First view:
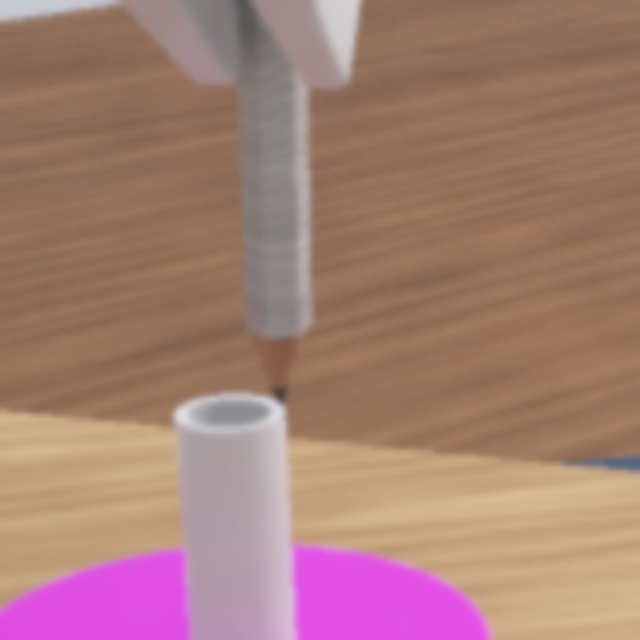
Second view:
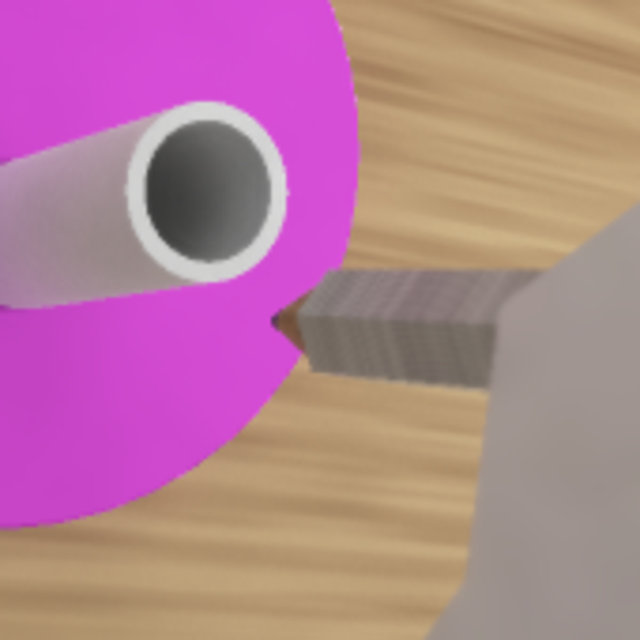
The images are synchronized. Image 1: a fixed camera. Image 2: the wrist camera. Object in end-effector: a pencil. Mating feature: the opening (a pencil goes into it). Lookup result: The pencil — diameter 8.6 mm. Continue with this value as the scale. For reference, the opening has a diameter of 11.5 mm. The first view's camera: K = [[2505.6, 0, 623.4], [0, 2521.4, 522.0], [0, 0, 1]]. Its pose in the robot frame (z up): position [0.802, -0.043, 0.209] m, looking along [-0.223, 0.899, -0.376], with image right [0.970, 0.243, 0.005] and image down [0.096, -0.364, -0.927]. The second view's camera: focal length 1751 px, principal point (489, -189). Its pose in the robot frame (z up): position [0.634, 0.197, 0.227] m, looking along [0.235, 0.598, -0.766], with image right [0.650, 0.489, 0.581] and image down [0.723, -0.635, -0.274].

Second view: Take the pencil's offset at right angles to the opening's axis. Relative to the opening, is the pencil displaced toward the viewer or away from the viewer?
Away from the viewer
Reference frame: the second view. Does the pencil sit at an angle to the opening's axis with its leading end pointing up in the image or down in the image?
Up
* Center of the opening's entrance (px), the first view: (229, 413)
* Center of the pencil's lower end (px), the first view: (280, 402)
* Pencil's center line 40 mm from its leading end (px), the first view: (273, 102)
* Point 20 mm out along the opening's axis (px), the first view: (221, 267)
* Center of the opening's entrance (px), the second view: (209, 190)
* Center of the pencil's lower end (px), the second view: (275, 320)
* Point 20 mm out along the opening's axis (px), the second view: (335, 160)
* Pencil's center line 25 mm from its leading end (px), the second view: (455, 330)
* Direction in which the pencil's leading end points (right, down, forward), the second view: [-0.58, 0.20, 0.79]
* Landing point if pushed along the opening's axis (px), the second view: (250, 323)
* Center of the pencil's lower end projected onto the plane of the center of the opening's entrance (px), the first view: (281, 433)
